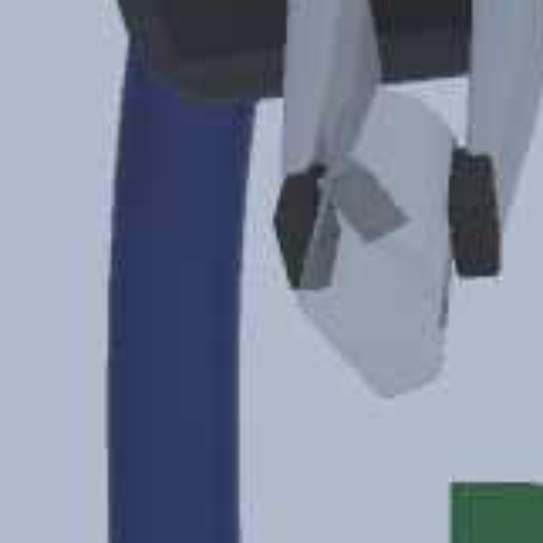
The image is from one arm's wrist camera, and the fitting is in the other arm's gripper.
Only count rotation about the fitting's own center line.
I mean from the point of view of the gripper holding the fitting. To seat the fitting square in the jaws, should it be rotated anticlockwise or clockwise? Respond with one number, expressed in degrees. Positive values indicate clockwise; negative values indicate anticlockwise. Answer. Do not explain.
-25.7
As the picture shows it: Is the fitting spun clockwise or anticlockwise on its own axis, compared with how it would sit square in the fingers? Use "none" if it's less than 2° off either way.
anticlockwise
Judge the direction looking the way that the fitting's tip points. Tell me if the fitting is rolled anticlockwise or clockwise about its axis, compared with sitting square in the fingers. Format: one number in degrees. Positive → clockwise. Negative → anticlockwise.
25.7
